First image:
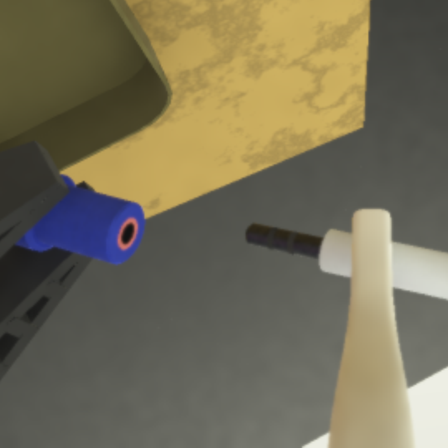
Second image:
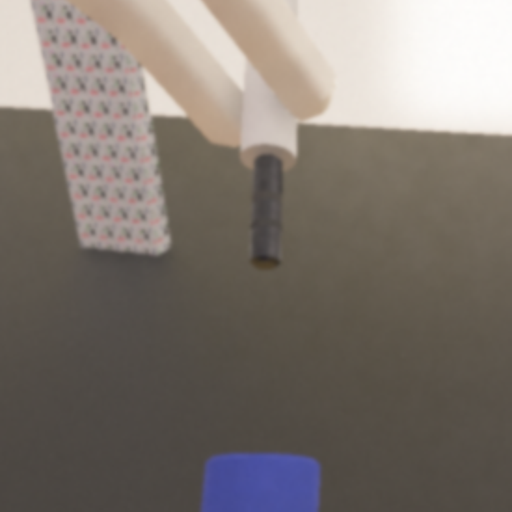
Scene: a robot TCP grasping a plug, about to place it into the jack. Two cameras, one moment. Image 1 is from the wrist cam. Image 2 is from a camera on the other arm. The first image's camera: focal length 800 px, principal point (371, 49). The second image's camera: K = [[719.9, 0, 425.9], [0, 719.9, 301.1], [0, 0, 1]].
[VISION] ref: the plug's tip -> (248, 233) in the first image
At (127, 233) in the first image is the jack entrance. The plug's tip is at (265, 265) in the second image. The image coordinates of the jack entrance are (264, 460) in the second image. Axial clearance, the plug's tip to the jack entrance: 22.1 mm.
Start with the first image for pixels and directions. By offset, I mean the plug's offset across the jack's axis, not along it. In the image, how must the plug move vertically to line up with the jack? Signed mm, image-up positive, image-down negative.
-5.1 mm
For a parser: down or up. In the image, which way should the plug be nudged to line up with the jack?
down
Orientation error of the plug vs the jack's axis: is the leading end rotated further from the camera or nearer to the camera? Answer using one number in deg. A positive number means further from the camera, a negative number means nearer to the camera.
3
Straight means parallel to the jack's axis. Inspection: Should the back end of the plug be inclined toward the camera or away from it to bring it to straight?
The back end should be inclined 3° away from the camera.
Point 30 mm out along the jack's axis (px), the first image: (286, 277)
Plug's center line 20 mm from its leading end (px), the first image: (363, 257)
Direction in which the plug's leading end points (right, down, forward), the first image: [-0.94, -0.11, 0.33]
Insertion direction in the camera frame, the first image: [-0.94, -0.17, 0.30]
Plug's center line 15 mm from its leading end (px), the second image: (268, 151)
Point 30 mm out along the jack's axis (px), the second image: (284, 183)
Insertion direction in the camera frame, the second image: [0.00, 0.94, -0.33]
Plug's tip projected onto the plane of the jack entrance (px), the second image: (249, 466)
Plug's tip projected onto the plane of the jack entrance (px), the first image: (133, 202)
